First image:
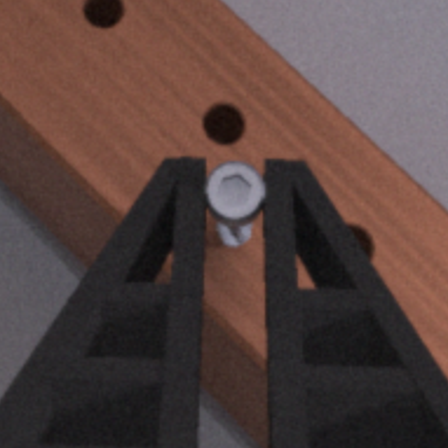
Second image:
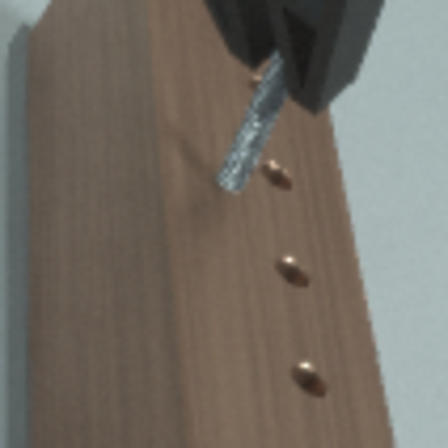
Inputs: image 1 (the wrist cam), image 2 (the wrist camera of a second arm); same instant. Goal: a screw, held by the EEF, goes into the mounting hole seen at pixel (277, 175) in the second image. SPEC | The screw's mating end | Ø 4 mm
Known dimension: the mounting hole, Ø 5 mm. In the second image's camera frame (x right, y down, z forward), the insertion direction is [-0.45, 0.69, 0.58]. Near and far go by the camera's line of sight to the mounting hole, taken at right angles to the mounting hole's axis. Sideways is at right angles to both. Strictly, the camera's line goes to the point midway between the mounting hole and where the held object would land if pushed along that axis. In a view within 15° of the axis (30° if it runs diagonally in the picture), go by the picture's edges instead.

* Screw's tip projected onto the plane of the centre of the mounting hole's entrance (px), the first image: [232, 231]
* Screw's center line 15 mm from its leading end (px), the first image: [234, 208]
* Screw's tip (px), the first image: [234, 229]
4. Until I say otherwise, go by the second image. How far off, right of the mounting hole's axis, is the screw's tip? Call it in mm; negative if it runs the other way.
-4.3
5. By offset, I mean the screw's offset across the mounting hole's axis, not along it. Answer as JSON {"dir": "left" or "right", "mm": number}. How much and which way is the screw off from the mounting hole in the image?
{"dir": "left", "mm": 4.3}
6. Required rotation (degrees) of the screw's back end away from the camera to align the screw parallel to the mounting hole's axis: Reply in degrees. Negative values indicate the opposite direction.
-1
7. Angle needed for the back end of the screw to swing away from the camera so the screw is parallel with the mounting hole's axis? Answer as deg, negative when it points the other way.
-1
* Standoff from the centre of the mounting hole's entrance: 1.4 mm
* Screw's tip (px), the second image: [229, 184]
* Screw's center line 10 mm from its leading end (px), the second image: [260, 118]
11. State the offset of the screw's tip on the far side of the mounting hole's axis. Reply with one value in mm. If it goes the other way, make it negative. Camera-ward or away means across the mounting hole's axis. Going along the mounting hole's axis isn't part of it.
-12.3
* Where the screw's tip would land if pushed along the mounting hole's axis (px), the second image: [224, 191]
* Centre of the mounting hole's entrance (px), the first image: [224, 123]
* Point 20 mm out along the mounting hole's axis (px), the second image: [362, 62]
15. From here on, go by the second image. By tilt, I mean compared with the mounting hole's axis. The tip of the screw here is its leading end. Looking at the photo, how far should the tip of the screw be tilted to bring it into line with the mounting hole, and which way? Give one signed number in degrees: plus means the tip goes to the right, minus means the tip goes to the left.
-10°
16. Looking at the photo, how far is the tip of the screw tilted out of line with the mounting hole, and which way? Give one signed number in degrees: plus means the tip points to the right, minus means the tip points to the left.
10°
